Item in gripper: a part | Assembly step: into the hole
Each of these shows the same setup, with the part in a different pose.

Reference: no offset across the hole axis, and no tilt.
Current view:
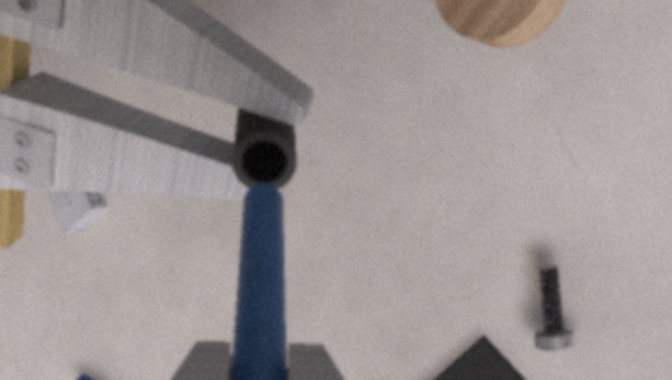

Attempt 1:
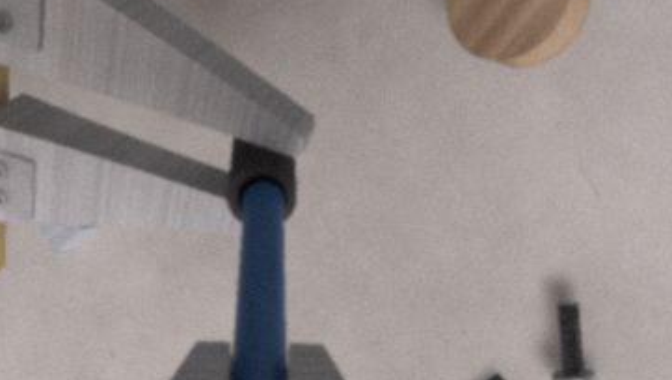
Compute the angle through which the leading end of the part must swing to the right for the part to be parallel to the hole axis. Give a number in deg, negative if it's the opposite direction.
0
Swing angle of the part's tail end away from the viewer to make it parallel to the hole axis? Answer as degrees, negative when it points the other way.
0
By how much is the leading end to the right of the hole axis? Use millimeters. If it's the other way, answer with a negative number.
0.4
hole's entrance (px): x=261, y=198
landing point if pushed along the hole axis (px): x=263, y=198

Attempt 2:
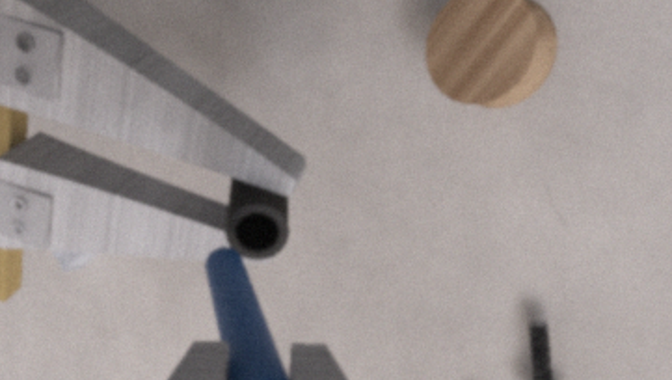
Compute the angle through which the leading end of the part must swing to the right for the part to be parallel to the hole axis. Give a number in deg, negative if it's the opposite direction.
7
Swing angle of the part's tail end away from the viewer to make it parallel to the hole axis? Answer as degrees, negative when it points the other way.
16
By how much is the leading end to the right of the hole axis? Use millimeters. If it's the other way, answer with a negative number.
-7.3
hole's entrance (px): x=257, y=232
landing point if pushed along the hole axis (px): x=227, y=232

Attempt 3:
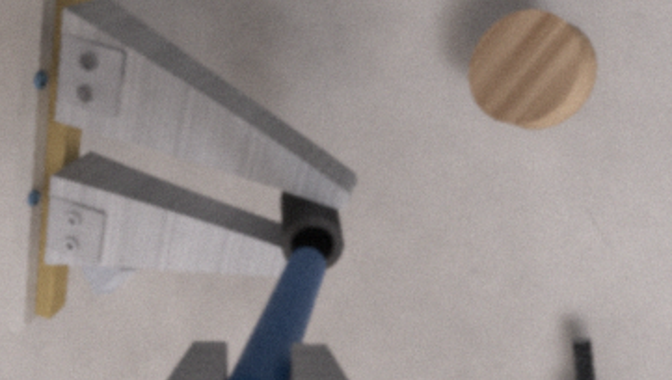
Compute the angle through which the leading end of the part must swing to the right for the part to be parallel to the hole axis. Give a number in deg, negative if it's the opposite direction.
-8
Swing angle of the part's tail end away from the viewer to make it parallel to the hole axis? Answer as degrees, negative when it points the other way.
14
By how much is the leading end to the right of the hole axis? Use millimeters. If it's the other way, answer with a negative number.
-1.8
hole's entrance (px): x=312, y=245
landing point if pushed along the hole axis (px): x=304, y=232

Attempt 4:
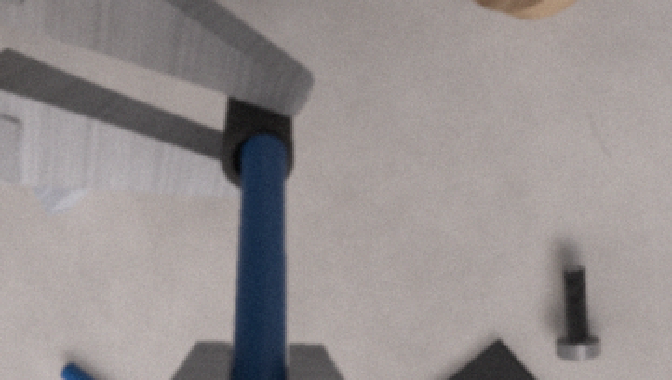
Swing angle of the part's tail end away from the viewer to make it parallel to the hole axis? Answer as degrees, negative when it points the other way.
-9
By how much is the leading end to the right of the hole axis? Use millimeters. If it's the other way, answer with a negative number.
1.4
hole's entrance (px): x=257, y=160
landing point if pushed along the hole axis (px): x=264, y=151

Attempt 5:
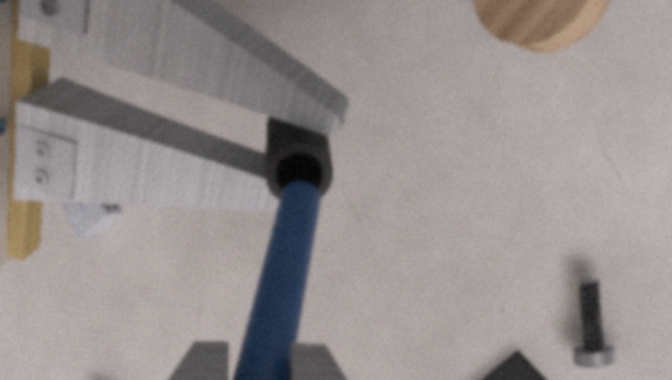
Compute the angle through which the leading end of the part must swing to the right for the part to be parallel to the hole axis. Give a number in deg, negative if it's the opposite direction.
-7
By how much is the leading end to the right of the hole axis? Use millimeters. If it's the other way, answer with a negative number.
0.0
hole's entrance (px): x=299, y=175
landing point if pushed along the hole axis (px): x=299, y=177

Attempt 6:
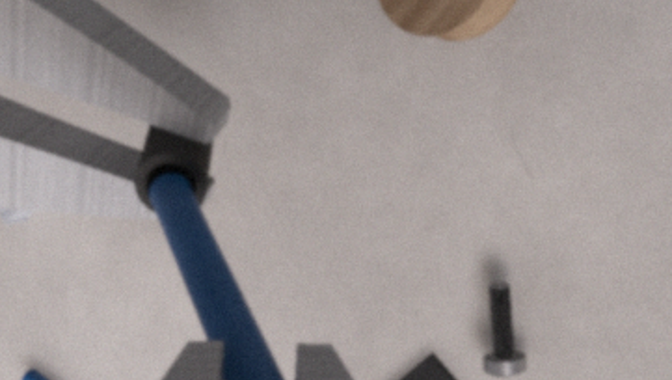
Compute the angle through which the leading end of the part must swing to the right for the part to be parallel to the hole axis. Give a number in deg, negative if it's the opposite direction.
18
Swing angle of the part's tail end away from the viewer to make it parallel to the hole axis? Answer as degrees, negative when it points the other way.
5
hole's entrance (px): x=170, y=186
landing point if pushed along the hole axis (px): x=170, y=188

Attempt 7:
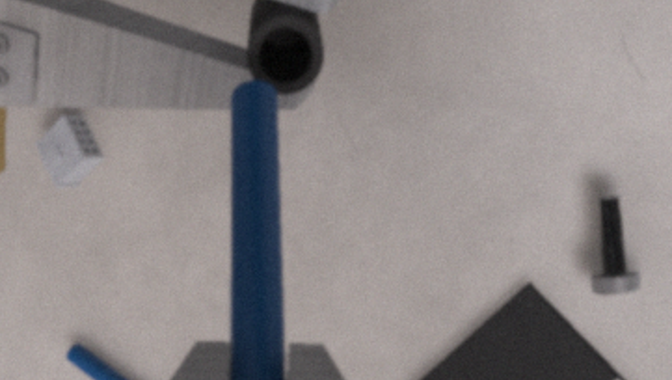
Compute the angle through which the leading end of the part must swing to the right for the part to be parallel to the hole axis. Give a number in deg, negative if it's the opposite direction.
2
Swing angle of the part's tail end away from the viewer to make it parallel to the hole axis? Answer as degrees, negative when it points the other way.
-28
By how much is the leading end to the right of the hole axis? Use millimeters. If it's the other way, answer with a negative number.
-6.0
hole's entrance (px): x=285, y=56
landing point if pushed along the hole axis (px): x=255, y=74
